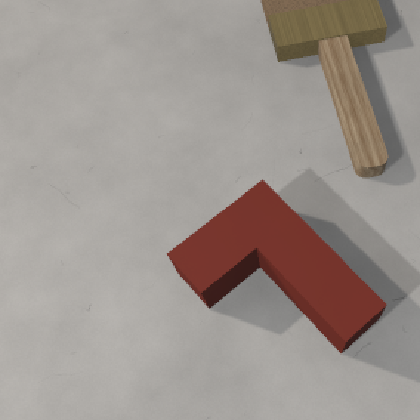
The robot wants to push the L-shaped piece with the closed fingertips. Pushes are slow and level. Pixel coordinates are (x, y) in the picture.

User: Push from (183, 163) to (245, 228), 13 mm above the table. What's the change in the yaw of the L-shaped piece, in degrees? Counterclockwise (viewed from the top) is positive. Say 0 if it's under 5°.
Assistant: 0
